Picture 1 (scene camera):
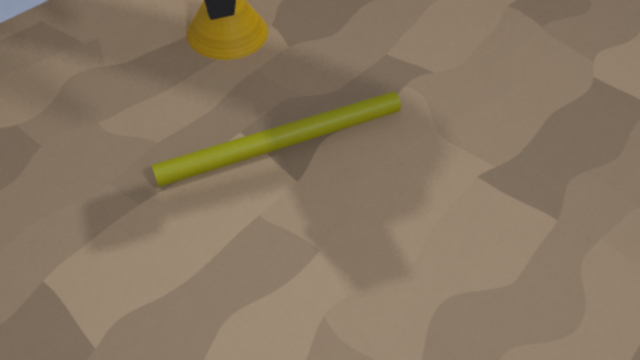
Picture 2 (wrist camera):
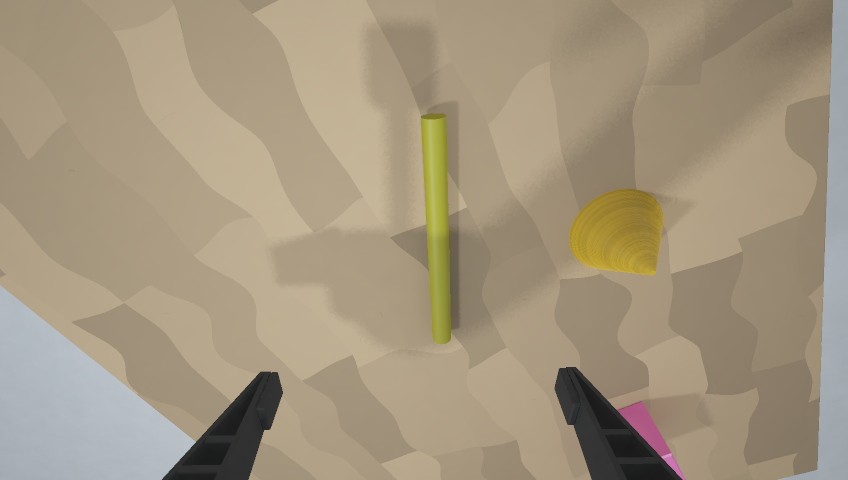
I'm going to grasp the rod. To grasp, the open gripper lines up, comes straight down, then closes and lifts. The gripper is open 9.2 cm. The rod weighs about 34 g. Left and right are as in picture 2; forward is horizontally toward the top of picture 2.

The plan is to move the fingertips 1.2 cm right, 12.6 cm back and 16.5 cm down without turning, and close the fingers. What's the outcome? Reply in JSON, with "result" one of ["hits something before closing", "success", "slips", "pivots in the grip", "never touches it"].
{"result": "success"}

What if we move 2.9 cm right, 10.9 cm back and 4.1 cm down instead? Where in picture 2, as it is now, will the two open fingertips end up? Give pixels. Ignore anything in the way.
(389, 457) and (554, 454)

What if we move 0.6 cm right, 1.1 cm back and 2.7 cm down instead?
(319, 345) and (545, 342)
